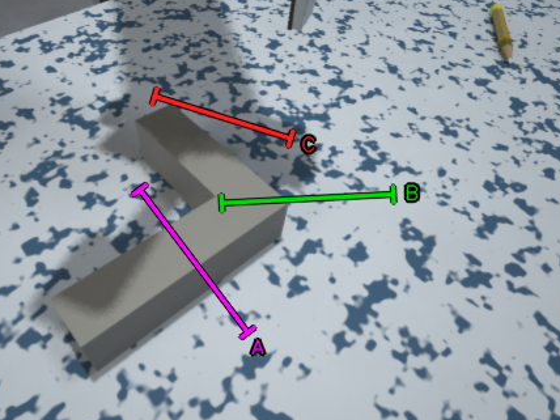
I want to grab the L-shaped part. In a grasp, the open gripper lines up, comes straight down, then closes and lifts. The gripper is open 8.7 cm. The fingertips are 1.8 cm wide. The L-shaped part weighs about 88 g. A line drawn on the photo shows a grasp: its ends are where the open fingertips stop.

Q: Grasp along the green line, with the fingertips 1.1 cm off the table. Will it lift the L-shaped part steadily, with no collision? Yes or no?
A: No
